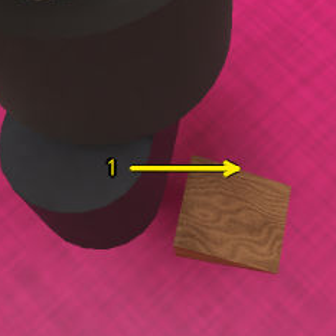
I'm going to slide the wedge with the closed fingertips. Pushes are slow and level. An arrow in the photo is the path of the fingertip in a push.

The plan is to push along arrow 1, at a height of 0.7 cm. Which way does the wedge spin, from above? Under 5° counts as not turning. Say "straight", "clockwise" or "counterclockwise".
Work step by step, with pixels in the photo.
The push goes from (131, 168) to (237, 168).
In the photo, it goes mostly right.
The center of mass is at (221, 214).
The push's line passes above the center of mass.
Pushing right, above the center of mass, turns it clockwise.
Answer: clockwise
